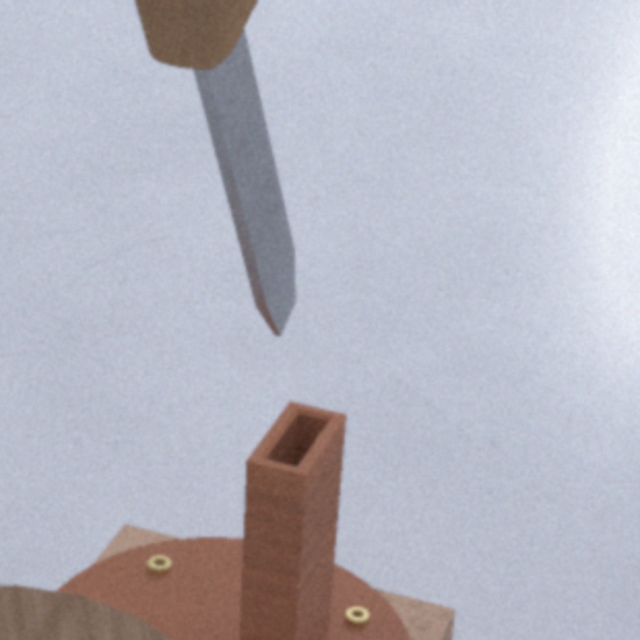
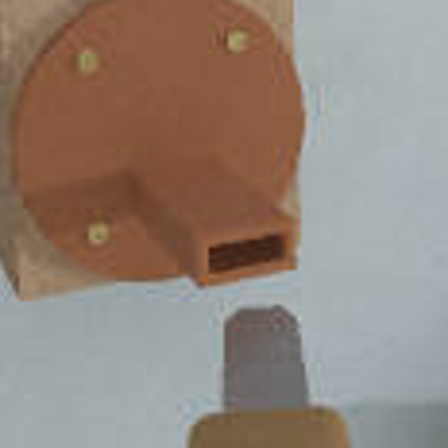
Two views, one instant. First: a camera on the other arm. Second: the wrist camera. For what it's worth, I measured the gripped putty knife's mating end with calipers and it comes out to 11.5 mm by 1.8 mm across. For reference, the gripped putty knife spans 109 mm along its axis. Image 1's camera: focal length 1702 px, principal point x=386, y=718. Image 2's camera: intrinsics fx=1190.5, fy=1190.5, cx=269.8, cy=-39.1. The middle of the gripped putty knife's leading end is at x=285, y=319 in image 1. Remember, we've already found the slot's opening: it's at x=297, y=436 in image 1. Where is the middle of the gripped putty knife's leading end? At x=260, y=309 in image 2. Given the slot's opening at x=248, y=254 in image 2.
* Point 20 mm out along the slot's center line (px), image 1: x=304, y=319
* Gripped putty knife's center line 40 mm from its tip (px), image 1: x=228, y=86
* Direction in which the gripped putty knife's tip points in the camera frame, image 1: [0.12, 0.51, 0.85]
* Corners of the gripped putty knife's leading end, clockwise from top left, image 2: x=239, y=308, x=280, y=305, x=280, y=310, x=239, y=313
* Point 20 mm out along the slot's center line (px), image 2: x=292, y=295
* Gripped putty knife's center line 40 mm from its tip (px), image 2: x=266, y=413
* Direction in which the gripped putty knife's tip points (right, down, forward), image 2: [-0.03, -0.05, 1.00]
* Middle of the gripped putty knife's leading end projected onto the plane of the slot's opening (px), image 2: x=211, y=259
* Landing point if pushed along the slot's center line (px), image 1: x=278, y=459
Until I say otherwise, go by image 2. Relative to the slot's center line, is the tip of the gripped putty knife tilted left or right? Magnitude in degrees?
Right, 21°
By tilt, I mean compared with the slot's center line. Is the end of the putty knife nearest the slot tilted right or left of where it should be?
right
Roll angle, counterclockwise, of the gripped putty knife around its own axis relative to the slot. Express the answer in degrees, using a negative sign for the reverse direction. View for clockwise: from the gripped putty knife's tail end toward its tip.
0
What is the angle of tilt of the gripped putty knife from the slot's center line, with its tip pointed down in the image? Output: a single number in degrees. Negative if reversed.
+5
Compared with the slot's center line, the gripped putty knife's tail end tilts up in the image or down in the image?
Up
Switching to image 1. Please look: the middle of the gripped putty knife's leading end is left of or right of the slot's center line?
Left
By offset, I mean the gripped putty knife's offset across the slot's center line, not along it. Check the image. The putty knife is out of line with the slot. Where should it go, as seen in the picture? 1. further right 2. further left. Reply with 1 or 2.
1
